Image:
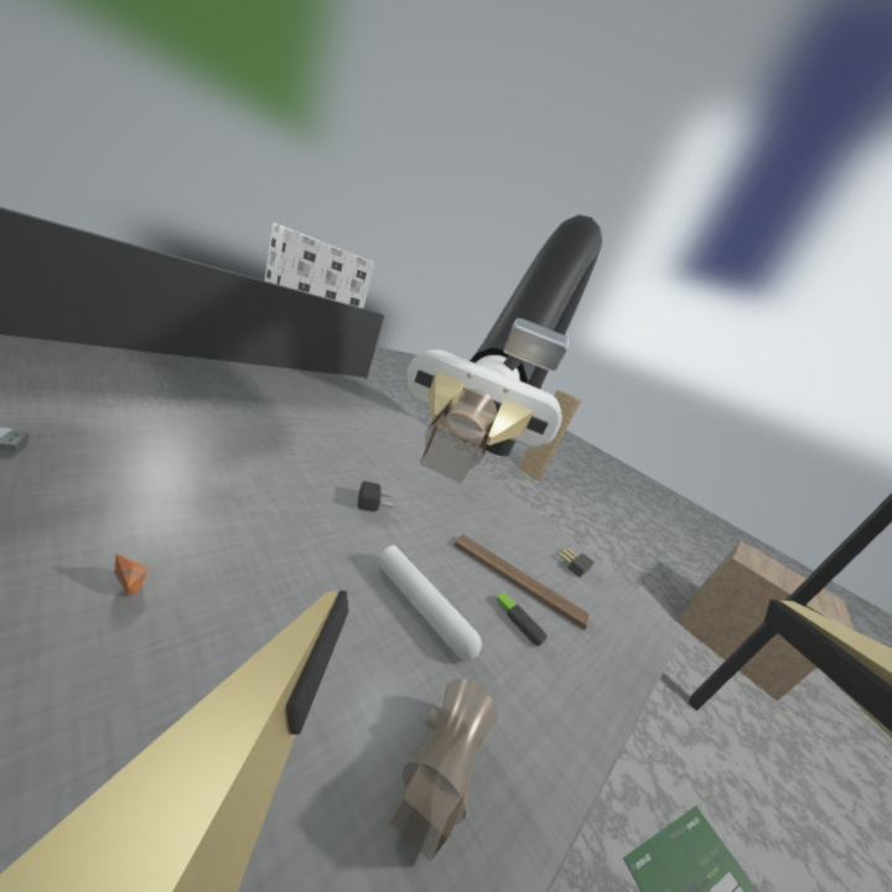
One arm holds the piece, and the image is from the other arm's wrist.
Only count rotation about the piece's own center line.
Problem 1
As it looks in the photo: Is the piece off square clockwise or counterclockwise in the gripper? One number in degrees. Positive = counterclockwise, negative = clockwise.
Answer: -2

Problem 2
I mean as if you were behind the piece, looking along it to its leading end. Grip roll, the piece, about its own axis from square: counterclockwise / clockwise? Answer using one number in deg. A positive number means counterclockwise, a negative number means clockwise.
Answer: 2

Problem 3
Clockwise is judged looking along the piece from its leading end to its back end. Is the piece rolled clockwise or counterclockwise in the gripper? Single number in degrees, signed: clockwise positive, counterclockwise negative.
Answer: 2
